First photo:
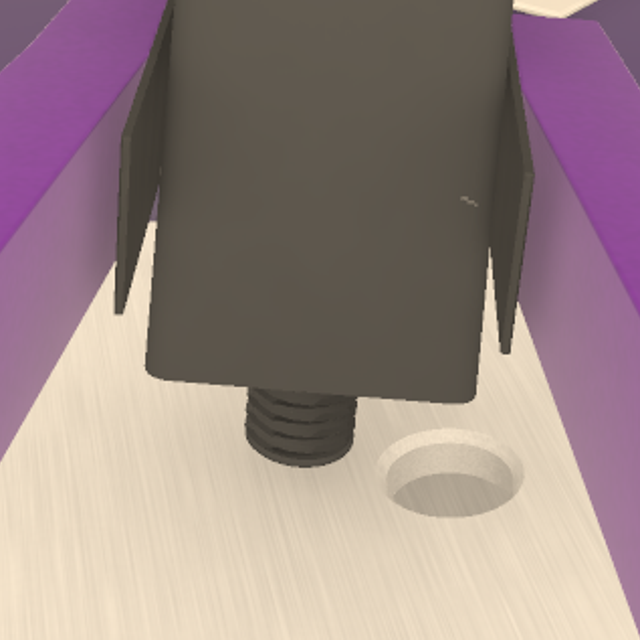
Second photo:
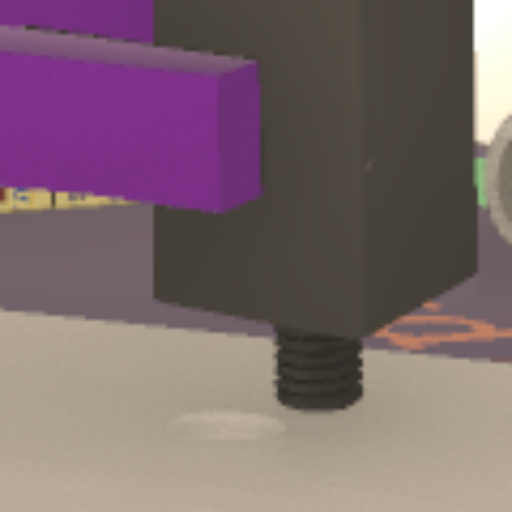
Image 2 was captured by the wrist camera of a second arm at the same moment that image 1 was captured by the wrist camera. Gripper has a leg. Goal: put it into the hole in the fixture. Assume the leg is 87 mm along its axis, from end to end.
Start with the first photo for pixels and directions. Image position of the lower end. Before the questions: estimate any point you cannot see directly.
[298, 438]

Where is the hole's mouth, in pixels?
[449, 471]

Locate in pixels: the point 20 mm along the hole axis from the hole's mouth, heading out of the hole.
[441, 271]

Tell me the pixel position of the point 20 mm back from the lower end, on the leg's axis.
[316, 238]

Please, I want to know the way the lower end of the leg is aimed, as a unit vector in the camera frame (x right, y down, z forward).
[-0.04, 0.92, 0.39]

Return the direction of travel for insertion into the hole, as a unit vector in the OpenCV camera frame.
[0.10, 0.91, 0.41]

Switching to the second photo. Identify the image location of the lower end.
[319, 397]

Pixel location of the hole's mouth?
[226, 425]

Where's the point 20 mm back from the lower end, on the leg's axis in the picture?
[317, 222]

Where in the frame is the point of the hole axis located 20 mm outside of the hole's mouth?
[229, 240]

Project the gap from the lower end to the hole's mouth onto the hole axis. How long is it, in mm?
1.3 mm

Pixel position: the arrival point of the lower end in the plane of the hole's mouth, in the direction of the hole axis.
[318, 408]

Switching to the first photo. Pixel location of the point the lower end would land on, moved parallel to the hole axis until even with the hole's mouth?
[299, 450]

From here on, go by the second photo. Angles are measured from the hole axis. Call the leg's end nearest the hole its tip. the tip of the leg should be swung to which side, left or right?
left

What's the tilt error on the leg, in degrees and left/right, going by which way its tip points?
2.5° right

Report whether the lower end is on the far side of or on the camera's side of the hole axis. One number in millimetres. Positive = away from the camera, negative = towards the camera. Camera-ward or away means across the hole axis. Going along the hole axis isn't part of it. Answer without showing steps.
9.0

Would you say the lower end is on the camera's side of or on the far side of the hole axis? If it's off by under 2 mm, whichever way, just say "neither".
far side

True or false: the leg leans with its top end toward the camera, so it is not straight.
True

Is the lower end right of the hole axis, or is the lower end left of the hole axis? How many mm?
10.1 mm right

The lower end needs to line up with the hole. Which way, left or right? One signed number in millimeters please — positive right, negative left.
-10.1

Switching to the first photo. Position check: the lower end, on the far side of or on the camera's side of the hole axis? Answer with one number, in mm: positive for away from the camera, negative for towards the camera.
3.9

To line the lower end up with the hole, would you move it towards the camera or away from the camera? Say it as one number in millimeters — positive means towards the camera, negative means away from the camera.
3.9
